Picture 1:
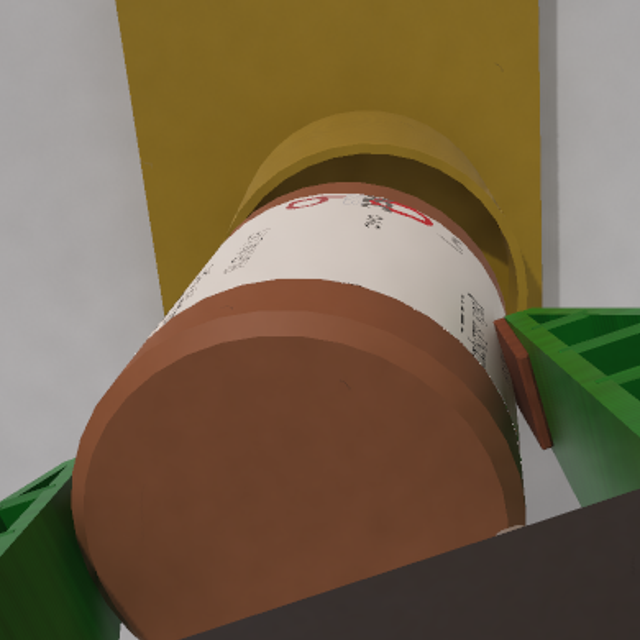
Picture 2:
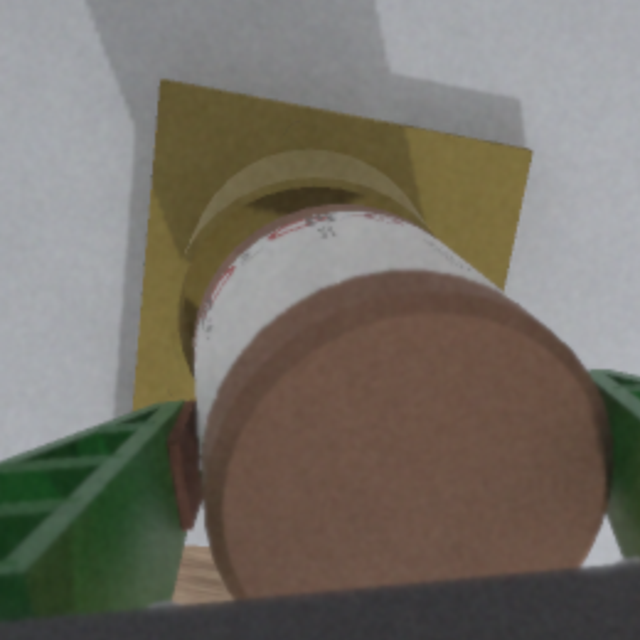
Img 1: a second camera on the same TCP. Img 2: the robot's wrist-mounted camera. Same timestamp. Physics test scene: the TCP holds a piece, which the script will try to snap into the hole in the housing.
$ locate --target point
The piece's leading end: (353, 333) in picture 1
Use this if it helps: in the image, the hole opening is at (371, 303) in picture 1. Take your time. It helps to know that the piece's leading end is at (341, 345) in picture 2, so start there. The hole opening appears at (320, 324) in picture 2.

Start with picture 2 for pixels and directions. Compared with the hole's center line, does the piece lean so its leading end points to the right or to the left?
Left

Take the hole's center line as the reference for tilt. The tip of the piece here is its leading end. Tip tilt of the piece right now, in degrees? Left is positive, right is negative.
+6°

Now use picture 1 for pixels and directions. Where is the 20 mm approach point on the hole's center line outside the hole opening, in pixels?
(373, 340)

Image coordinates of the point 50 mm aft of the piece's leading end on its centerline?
(312, 475)

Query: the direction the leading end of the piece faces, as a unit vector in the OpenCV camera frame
[0.05, -0.41, 0.91]

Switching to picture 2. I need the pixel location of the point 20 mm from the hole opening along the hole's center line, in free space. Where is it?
(323, 357)

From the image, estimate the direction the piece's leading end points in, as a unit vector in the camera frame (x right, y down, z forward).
[-0.28, -0.35, 0.89]

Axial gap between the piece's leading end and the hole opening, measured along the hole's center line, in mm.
13.7 mm

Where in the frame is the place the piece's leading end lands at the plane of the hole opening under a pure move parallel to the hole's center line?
(337, 323)

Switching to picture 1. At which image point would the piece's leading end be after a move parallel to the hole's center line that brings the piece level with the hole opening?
(353, 308)

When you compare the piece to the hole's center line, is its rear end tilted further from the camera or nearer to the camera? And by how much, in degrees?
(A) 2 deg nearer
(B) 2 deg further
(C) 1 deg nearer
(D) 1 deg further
B
